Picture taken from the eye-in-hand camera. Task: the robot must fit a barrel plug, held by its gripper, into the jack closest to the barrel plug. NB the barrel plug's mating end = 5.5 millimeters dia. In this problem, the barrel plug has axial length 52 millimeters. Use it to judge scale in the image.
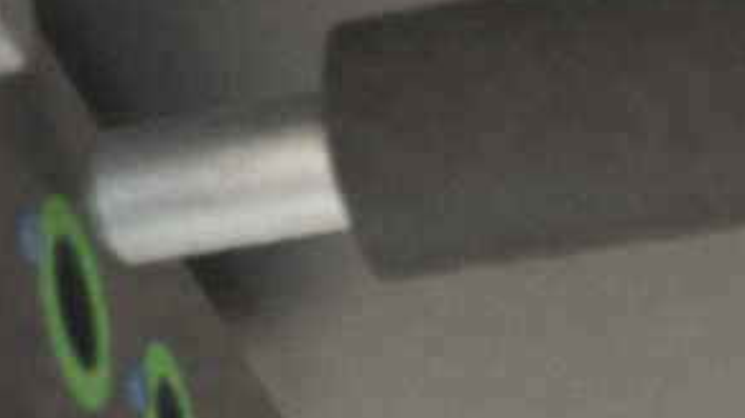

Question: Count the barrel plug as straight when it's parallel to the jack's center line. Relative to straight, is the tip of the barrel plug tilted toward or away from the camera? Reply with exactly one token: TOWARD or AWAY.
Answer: AWAY
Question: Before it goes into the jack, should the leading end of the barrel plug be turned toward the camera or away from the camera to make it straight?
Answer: toward
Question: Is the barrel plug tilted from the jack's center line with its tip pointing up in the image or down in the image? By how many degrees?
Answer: 1° up
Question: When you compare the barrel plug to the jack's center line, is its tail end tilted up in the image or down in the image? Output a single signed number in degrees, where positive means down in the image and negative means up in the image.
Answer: +1
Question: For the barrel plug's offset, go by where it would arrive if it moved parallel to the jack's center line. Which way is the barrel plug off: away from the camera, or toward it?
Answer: away
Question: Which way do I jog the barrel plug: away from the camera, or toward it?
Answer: toward
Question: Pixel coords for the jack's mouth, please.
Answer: (74, 301)
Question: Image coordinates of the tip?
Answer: (102, 199)
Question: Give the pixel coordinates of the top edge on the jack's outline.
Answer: (59, 230)
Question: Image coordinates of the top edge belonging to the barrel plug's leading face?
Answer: (93, 153)
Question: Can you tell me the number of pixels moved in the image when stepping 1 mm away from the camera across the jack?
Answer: 6.4
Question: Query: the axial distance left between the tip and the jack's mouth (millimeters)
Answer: 1.5
